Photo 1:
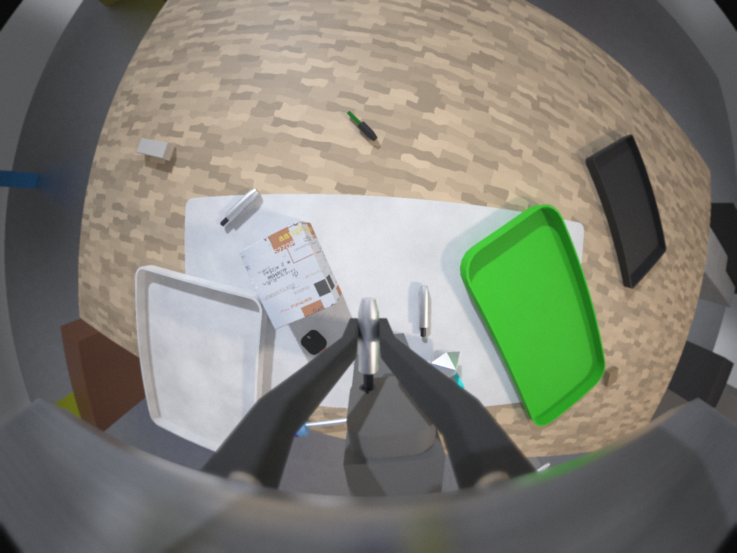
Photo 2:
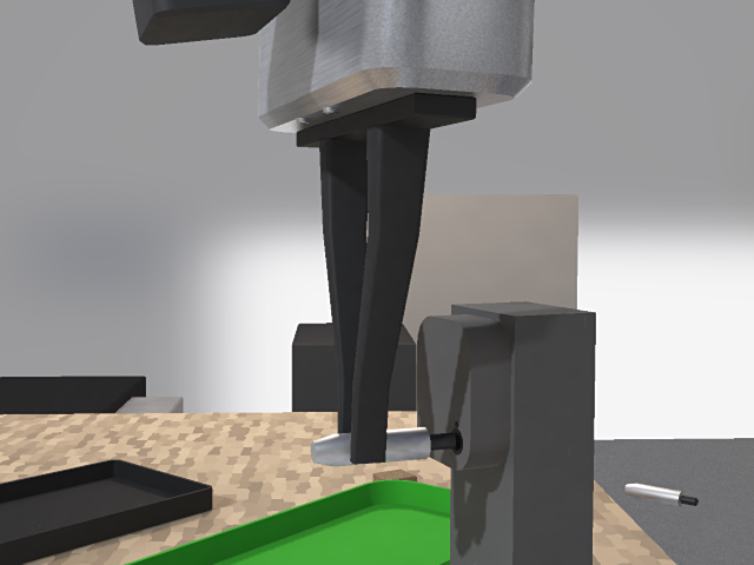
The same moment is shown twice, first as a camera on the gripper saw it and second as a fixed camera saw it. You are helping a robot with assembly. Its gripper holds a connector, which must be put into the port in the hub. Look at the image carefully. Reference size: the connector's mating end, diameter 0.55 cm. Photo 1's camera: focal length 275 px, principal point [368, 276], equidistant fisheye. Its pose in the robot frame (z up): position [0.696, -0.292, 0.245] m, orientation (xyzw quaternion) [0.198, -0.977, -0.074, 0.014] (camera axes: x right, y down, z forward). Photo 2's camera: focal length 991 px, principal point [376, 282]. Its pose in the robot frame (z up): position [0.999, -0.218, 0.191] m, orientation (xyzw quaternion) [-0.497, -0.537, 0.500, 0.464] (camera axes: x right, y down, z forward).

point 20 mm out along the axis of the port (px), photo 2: [403, 446]
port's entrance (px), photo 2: [456, 441]
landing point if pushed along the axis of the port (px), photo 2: [455, 440]
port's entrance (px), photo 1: [367, 387]

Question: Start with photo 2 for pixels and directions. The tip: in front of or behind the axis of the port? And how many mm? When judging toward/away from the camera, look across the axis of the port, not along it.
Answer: 0.5 mm behind

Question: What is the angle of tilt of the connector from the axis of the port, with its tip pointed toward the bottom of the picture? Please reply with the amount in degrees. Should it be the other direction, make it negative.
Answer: 1
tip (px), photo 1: [368, 386]
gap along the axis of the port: 0.3 mm
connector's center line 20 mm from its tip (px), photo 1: [368, 354]
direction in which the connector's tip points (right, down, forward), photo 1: [0.00, 0.99, 0.15]

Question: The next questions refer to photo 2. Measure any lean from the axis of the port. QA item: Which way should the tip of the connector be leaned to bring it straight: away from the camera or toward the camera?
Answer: The tip should be leaned 5° away from the camera.

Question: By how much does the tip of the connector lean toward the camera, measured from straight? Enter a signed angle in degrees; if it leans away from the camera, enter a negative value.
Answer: 5°
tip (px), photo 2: [455, 440]
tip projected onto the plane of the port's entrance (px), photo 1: [368, 387]
